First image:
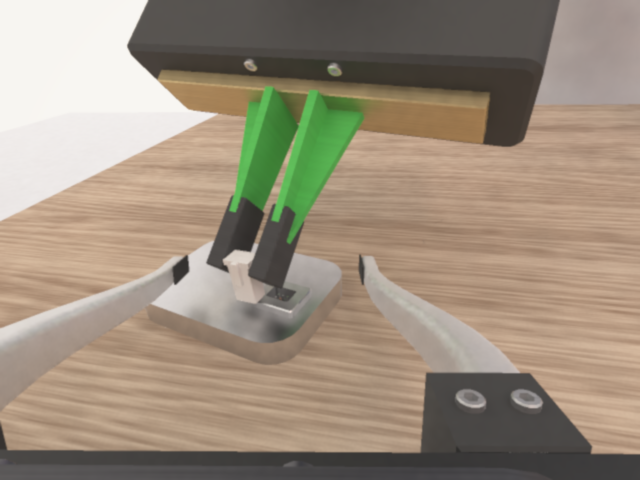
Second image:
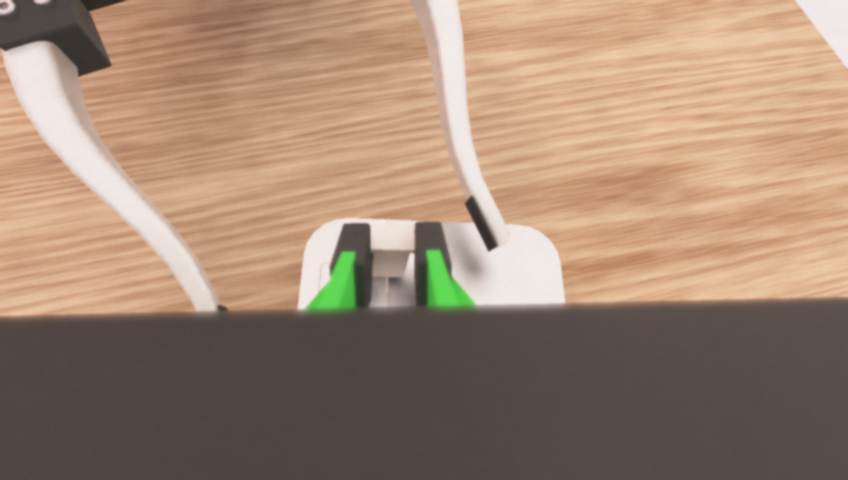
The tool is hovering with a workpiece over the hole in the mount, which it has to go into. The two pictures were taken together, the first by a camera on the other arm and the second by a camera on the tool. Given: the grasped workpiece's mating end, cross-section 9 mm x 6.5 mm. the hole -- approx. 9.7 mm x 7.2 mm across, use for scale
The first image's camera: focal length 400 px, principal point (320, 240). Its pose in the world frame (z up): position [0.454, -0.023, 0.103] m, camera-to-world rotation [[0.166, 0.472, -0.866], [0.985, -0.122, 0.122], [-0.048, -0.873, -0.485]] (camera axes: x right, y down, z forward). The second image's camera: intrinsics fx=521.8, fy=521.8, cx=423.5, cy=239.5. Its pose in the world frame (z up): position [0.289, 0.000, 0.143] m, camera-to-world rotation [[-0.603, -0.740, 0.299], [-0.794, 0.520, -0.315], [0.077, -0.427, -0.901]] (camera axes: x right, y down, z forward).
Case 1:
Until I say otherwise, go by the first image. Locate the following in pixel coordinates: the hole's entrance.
(281, 293)
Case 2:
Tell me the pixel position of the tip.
(251, 297)
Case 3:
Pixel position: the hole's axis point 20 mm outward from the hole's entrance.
(275, 247)
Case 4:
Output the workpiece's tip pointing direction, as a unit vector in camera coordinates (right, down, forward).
[0.12, 0.87, 0.48]
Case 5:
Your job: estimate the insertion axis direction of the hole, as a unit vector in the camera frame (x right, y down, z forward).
[0.05, 0.87, 0.49]
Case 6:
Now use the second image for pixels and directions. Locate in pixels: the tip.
(387, 266)
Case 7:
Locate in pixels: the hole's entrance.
(353, 290)
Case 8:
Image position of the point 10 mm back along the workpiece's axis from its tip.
(390, 249)
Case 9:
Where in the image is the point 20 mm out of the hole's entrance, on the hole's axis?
(349, 260)
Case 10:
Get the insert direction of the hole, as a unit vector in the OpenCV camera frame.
[-0.08, 0.43, 0.90]
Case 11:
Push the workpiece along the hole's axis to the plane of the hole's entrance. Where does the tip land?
(387, 266)
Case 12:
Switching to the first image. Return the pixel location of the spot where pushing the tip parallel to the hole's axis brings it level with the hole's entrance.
(251, 298)
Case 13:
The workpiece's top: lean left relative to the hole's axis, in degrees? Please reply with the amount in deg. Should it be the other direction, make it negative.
4
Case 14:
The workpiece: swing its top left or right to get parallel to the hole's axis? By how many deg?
right, 4 deg
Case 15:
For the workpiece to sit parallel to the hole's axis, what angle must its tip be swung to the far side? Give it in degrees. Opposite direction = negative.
1
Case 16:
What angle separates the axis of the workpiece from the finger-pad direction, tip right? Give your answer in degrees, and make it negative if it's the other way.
6
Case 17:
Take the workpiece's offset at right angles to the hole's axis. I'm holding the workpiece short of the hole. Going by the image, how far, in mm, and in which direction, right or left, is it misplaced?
11.2 mm, left
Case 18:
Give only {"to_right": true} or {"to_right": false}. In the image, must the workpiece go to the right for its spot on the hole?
{"to_right": true}
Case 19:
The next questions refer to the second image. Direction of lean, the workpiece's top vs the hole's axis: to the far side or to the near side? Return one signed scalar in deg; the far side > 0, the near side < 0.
1
